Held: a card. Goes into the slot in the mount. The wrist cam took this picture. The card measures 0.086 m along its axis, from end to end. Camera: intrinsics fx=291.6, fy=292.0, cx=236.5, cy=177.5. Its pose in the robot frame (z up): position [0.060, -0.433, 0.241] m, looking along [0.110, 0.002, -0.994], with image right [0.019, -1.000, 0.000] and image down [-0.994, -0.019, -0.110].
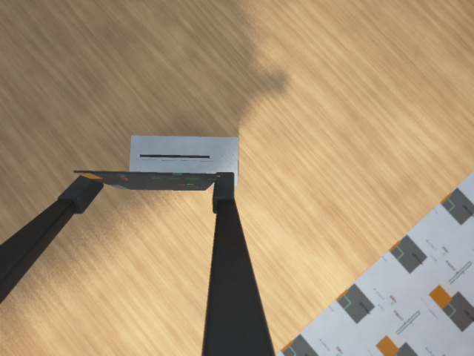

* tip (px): [164, 189]
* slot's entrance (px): [174, 156]
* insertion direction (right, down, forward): [0.00, 0.11, 0.99]
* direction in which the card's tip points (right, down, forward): [-0.18, 0.11, 0.98]
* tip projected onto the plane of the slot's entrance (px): [174, 192]
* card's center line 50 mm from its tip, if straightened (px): [140, 182]
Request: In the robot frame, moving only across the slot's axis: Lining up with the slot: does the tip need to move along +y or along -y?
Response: +y
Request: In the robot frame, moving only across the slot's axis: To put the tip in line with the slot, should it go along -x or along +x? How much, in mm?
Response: +x, 28.5 mm
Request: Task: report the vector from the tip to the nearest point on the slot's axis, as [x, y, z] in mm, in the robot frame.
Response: [28.5, 1.3, 0.0]
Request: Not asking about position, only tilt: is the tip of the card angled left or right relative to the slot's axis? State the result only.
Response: left
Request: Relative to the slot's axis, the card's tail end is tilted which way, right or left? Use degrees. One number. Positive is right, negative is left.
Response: 10
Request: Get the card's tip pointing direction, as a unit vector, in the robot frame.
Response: [-0.01, 0.18, -0.98]
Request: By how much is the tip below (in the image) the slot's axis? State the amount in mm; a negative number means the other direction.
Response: 28.5
